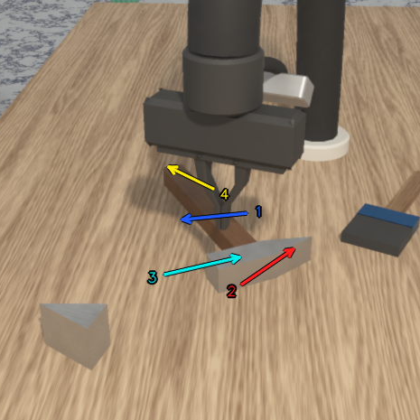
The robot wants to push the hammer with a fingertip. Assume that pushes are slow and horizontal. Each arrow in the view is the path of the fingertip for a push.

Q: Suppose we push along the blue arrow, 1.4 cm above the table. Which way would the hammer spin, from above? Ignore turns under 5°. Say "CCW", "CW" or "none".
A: CCW
